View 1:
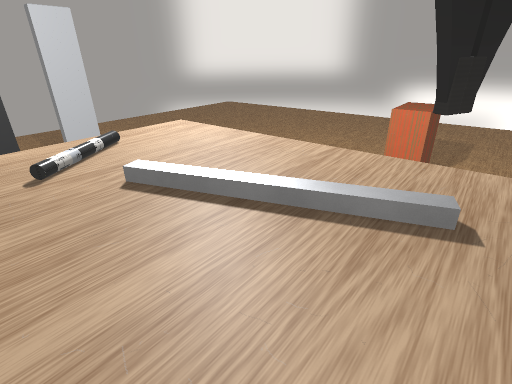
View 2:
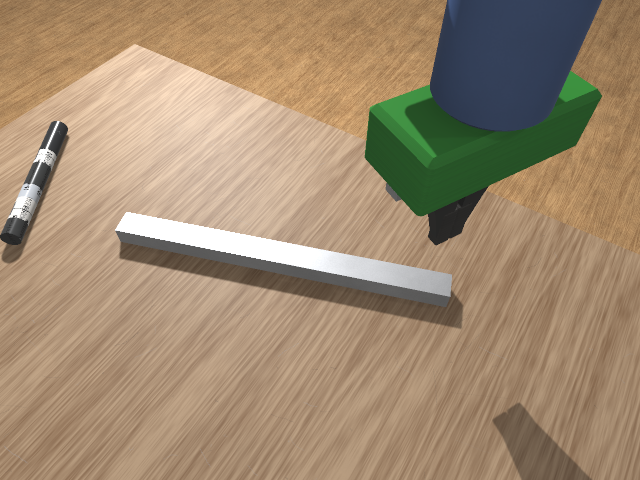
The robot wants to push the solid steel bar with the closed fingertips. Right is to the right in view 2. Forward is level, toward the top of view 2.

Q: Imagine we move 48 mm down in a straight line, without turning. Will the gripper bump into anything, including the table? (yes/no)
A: no
